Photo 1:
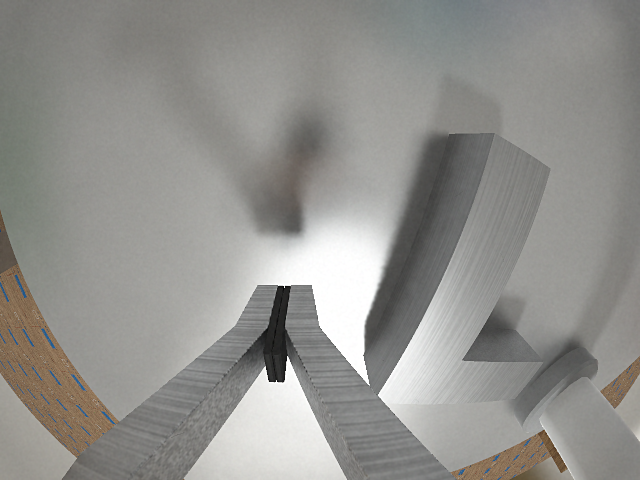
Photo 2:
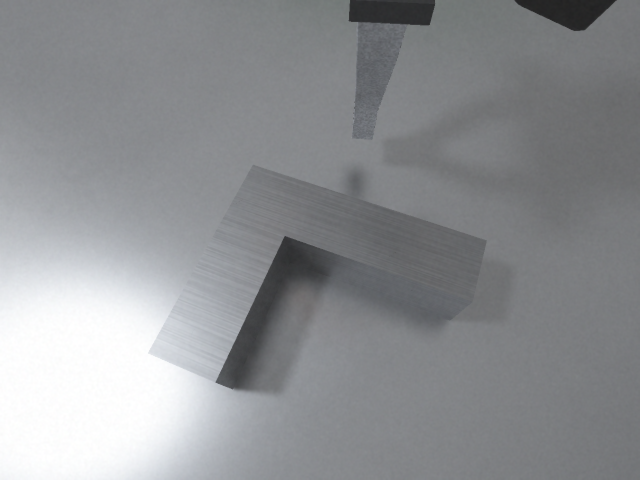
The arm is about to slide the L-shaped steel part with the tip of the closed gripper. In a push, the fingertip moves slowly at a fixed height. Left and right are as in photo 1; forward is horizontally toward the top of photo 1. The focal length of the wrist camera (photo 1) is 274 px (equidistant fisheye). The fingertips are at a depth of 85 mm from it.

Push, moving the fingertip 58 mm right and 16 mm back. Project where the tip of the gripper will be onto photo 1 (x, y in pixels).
[444, 328]

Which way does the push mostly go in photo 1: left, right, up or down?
right

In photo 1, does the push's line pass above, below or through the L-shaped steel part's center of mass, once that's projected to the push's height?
Through it

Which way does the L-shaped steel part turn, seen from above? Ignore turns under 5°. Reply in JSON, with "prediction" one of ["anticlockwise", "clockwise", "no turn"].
{"prediction": "no turn"}

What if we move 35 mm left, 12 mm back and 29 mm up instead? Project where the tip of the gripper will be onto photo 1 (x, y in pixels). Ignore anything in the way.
[159, 378]

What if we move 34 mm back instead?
[291, 371]
